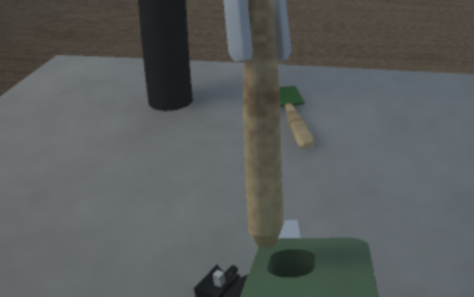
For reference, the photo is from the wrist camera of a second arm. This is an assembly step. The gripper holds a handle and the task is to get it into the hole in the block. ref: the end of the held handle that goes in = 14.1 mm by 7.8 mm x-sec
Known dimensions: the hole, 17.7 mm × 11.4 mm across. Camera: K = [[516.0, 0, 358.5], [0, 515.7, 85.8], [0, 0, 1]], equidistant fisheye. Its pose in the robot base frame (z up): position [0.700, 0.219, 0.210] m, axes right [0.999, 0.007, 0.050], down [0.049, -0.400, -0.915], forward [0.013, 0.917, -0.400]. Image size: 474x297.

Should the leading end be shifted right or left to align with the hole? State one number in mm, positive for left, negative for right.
-5.7

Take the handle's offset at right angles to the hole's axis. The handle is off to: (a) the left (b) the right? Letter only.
a

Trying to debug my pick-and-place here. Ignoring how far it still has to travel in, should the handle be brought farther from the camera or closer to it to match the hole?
Closer

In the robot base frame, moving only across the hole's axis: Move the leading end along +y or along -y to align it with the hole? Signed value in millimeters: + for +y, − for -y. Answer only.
-3.4

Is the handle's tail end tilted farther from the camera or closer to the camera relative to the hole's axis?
Farther

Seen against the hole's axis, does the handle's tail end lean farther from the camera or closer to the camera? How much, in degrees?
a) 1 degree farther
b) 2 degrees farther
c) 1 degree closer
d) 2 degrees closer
b

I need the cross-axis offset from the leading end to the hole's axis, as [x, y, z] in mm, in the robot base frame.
[6.3, -3.4, 1.6]

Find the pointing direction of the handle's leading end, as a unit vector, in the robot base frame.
[0.06, -0.36, -0.93]

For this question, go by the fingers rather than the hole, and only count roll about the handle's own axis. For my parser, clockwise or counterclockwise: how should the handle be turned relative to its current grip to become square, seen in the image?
clockwise

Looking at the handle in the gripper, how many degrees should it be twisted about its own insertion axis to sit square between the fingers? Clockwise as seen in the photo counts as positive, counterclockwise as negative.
32°

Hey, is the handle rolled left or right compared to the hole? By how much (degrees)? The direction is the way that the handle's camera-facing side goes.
Left, 2 degrees

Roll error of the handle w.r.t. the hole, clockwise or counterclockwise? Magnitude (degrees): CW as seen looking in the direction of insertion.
Clockwise, 2 degrees

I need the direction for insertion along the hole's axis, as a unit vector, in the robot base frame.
[0.06, -0.33, -0.94]
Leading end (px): (267, 242)
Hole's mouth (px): (291, 262)
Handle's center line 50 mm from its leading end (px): (261, 40)
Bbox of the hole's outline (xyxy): [267, 249, 315, 277]
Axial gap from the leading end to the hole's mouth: 3.8 mm
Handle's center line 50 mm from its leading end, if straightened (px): (259, 40)
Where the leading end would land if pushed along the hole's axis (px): (268, 256)
